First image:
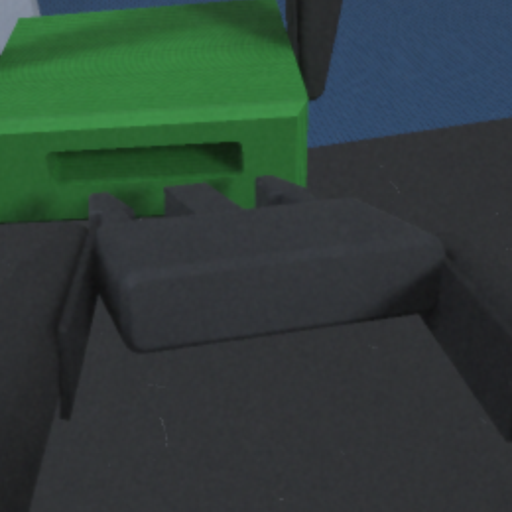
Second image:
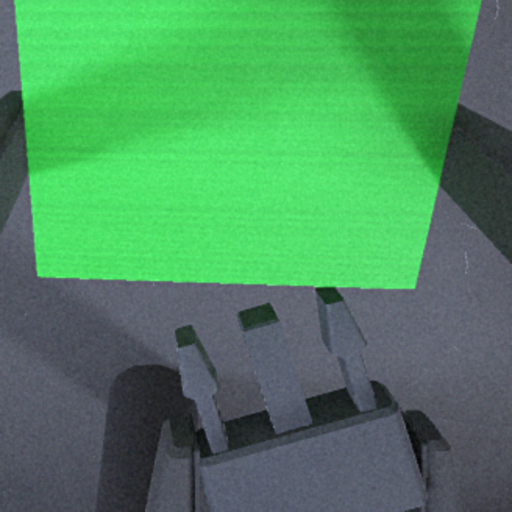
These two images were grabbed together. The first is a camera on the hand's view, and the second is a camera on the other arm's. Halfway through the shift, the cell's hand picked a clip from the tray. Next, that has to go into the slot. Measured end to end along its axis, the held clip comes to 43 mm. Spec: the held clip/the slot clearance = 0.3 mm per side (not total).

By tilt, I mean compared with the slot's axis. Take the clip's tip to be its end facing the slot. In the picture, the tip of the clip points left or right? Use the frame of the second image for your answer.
left
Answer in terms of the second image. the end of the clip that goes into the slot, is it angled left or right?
left
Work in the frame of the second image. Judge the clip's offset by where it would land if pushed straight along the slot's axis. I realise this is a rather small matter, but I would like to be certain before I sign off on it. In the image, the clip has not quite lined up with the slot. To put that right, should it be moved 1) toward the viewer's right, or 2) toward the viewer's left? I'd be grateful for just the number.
2
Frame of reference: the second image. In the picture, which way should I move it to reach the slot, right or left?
left
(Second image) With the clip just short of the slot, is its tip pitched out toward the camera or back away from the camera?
Back away from the camera
